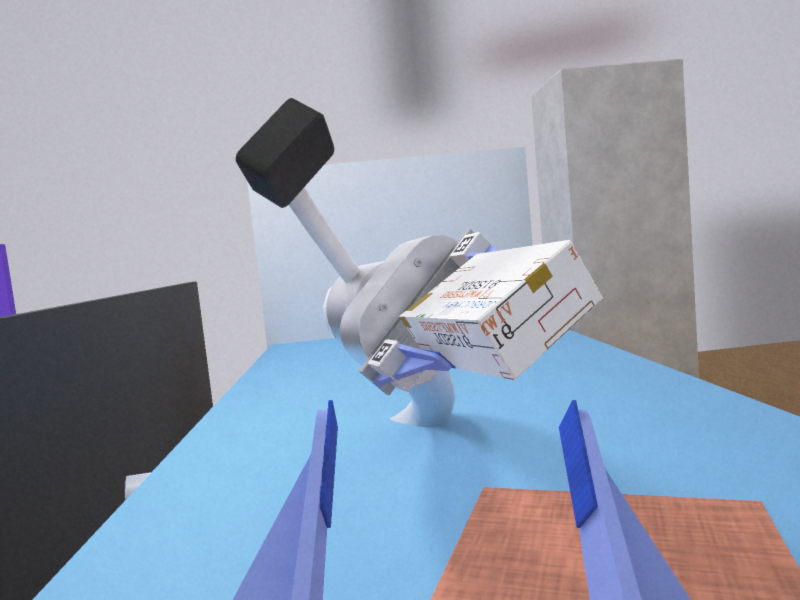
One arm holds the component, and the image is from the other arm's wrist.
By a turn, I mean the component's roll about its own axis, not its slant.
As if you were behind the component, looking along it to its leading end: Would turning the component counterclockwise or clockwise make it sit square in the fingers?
clockwise
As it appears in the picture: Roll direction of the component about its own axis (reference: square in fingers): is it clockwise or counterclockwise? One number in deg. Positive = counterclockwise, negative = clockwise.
-14
